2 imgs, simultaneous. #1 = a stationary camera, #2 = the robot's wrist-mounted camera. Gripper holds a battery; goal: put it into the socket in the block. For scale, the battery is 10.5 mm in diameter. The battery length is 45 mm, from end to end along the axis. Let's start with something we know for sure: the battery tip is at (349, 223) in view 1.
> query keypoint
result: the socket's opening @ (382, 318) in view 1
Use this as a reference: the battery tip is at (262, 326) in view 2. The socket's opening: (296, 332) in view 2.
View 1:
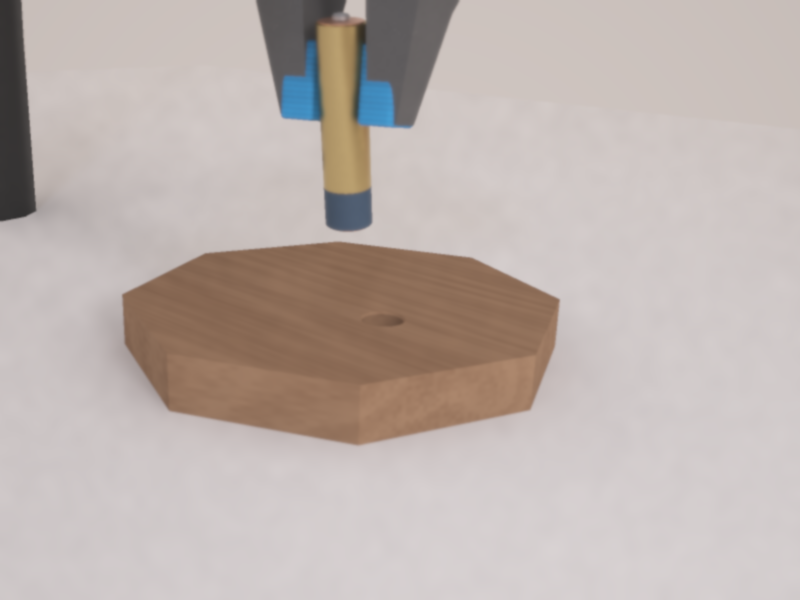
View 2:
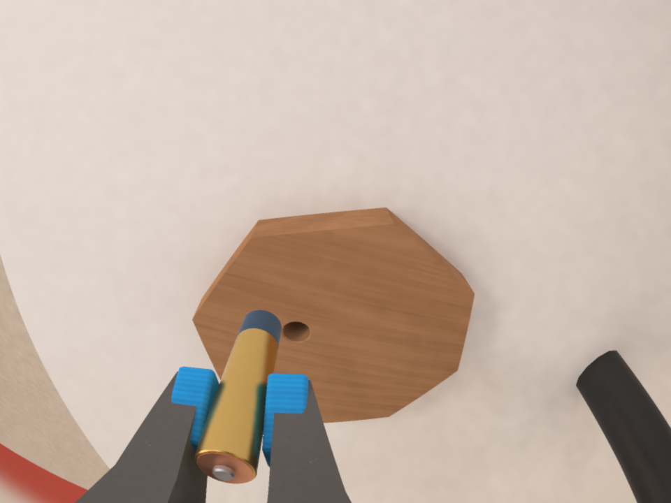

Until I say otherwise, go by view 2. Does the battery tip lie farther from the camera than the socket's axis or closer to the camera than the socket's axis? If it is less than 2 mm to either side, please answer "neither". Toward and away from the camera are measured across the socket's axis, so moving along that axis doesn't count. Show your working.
View 2: leading end at (262, 326), socket at (296, 332)
View 1: leading end at (349, 223), socket at (382, 318)
Let g be the gap along the axis, d the offset away from view 2's camera, and s the offset to the right in view 2
s ≈ -11.2 mm
In view 2 it looks -0.9 mm out along the axis: 0.69 g + 0.72 d + 0.04 s = -0.9
In view 1 it looks 20.9 mm out along the axis: 0.94 g + 0.28 d + 0.18 s = 20.9
Solving: g = 34.4 mm, d = -33.6 mm
Answer: closer
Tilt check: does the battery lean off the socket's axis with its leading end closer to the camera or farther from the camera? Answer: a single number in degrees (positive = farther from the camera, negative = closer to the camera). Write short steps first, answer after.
Leading end at (262, 326)
30 mm back along its center line: (239, 409)
If it were straight, that would be at (244, 423)
The difference has a component of 11.7 px closer to the camera
At about 2.54 px/mm, that's 11.7 / 2.54 = 4.6 mm
Its rear end leans asin(4.6 / 30) = 9° that way, so its leading end points farther from the camera
Answer: 9
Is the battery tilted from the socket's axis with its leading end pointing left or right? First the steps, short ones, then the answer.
Leading end at (262, 326)
30 mm back along its center line: (239, 409)
If it were straight, that would be at (244, 423)
The difference has a component of 4.8 px left
At about 5.09 px/mm, that's 4.8 / 5.09 = 0.9 mm
Its rear end leans asin(0.9 / 30) = 2° that way, so its leading end points right
Answer: right
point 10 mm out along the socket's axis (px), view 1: (384, 283)
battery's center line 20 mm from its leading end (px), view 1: (345, 136)
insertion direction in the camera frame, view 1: [-0.05, 0.95, 0.31]
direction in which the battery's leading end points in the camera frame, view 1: [0.01, 0.89, 0.45]
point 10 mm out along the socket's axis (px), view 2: (295, 350)
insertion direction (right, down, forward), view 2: [-0.04, -0.49, 0.87]
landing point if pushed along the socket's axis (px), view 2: (276, 260)
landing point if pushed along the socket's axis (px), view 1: (345, 365)
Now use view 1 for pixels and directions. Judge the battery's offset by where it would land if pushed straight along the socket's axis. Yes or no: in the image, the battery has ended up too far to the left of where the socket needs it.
Yes
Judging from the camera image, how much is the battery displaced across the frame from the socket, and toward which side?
9.1 mm toward the left
